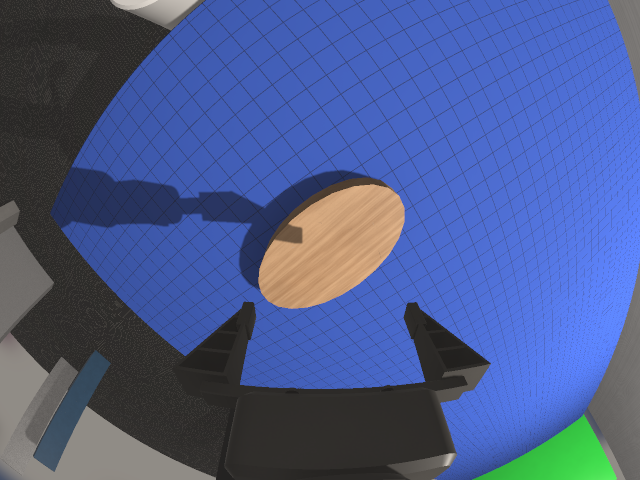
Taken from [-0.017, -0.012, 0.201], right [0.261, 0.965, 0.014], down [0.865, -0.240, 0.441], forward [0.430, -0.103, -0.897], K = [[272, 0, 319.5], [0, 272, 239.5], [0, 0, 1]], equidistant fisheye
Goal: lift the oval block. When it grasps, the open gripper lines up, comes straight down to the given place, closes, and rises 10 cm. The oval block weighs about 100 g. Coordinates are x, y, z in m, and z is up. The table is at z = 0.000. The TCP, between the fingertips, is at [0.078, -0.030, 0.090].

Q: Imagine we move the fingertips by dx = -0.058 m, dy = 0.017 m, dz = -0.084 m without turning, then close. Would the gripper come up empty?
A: Yes

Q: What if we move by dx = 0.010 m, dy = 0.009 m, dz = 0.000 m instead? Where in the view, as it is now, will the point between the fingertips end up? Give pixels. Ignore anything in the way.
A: [352, 320]

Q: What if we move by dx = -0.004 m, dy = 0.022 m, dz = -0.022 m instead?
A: [363, 273]
